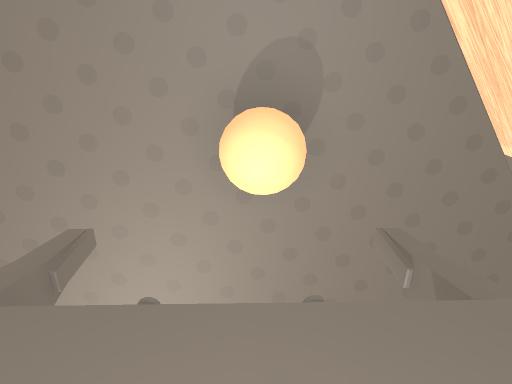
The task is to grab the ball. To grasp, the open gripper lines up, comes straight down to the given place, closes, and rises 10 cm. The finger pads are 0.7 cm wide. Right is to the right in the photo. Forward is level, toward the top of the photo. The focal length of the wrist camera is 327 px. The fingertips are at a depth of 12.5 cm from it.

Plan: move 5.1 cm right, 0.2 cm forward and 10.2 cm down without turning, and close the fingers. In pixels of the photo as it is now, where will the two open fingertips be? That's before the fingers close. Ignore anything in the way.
(237, 154) and (393, 155)

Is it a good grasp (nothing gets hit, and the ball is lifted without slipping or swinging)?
No
